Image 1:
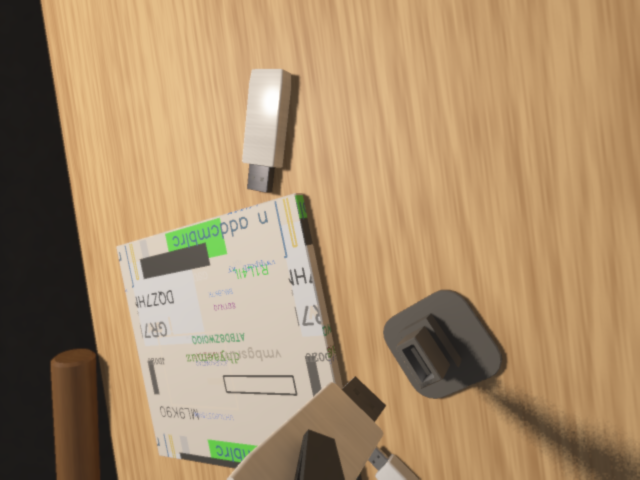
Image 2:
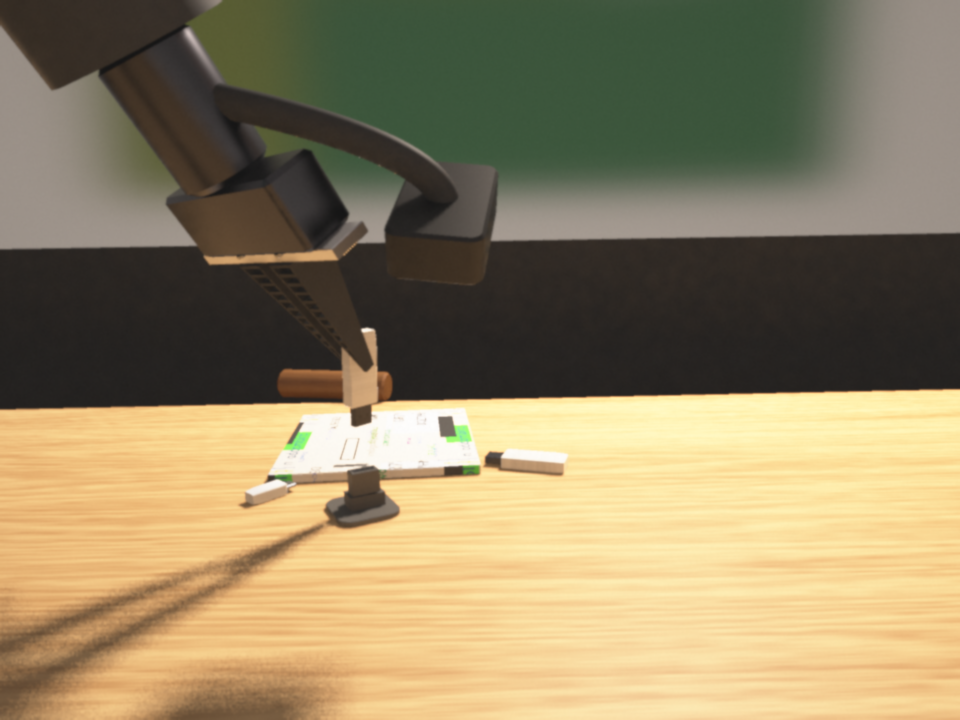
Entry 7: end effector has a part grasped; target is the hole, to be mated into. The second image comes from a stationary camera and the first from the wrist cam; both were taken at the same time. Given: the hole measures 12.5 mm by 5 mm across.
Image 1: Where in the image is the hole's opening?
[417, 363]
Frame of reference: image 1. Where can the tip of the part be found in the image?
[366, 395]
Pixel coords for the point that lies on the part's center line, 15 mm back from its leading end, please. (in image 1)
[345, 419]
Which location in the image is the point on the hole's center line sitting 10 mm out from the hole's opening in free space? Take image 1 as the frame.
[409, 375]
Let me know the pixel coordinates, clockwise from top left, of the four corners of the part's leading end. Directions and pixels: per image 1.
[355, 375], [387, 405], [378, 415], [347, 385]
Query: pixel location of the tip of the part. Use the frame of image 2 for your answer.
[361, 424]
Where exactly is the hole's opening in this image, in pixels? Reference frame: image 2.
[363, 469]
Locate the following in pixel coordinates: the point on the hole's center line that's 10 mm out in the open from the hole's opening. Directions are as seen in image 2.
[362, 452]
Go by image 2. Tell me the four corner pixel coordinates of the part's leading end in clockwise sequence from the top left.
[350, 426], [367, 421], [372, 423], [355, 427]
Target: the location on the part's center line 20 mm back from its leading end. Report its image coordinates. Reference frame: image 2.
[360, 390]
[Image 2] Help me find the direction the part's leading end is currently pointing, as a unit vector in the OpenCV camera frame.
[-0.01, 0.98, 0.22]
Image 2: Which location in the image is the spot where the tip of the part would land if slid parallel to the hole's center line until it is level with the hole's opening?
[363, 463]
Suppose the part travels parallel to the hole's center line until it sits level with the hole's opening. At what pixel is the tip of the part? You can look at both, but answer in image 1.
[392, 364]
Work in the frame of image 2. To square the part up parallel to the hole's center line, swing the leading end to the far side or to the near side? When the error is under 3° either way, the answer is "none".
none
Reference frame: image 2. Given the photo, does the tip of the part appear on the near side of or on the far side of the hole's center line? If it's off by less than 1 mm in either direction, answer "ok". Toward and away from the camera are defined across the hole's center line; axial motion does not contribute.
Far side
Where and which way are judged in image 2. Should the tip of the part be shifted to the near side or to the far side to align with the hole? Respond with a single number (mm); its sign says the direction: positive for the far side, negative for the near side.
-9.0
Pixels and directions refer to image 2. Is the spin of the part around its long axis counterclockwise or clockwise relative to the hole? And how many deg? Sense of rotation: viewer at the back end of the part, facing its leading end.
20° counterclockwise
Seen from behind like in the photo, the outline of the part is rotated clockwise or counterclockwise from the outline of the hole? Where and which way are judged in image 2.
counterclockwise
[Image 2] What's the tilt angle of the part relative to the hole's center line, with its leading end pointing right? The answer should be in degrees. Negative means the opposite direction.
-1
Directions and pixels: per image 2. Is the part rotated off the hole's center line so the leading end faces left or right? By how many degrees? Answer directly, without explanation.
1° left
